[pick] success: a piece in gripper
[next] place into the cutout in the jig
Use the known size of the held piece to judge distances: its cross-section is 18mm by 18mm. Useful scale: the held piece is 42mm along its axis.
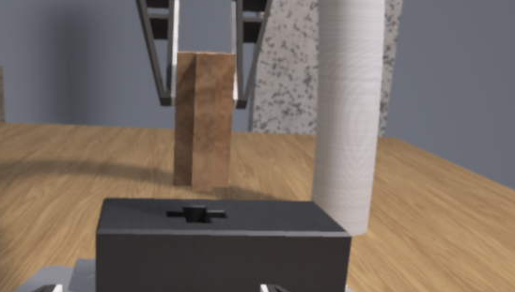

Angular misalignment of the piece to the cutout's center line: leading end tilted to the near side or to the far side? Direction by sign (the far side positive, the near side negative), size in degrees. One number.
1
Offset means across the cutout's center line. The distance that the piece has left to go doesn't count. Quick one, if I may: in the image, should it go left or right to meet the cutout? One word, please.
left
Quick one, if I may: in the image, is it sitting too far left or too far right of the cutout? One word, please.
right
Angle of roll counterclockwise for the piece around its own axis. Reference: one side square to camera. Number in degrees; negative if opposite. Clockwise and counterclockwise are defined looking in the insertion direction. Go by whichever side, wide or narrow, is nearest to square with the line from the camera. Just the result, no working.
3
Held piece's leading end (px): (200, 184)
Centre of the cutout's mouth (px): (196, 213)
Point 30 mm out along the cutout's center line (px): (200, 124)
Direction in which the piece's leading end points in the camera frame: [-0.03, 0.96, 0.28]
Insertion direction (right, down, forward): [-0.04, 0.96, 0.27]
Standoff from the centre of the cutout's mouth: 10.4 mm
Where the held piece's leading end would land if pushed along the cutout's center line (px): (198, 214)
